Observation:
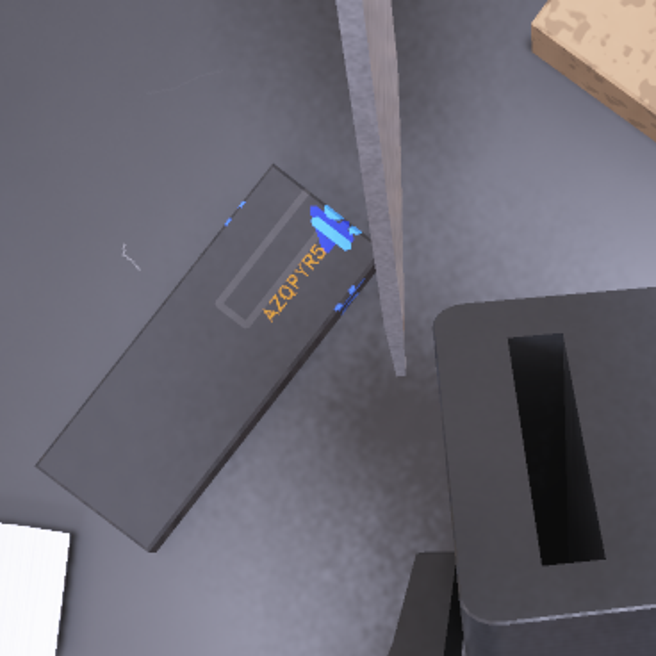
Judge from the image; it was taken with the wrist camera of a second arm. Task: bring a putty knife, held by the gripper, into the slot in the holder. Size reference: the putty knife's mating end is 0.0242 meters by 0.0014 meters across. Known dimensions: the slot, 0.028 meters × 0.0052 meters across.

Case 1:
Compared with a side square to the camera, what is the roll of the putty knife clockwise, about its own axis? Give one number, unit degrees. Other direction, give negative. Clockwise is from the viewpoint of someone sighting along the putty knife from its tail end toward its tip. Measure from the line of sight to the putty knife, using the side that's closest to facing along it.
+5
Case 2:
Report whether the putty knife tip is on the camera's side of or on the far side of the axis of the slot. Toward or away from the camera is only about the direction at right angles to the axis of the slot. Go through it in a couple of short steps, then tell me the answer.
Tip at (398, 251), slot at (553, 440)
Gap along the axis ≈ 15.5 mm
Pushed straight in, it lands at (417, 391)
Its miss has a component of 59.4 px away from the camera
Scale that way ≈ 7.89 px/mm
Offset = 59.4 / 7.89 = 7.5 mm
So: Far side
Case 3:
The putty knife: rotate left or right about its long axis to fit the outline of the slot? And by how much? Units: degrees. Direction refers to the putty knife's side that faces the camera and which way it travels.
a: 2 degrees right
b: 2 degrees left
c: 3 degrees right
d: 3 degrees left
c
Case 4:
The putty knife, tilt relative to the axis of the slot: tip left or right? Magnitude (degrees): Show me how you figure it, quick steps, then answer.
Tip at (398, 251)
20 mm back along its center line: (377, 79)
If it were straight, that would be at (368, 22)
The difference has a component of 7.2 px right
At about 14.52 px/mm, that's 7.2 / 14.52 = 0.5 mm
Its tail end leans asin(0.5 / 20) = 1° that way, so its tip points left
So: Left, 1 degree
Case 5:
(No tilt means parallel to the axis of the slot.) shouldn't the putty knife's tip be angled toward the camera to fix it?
yes
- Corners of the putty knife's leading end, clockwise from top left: (392, 136), (400, 136), (405, 376), (396, 376)
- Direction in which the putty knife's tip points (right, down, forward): [-0.08, 0.41, 0.91]
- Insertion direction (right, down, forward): [-0.01, 0.66, 0.75]
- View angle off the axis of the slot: 45 degrees
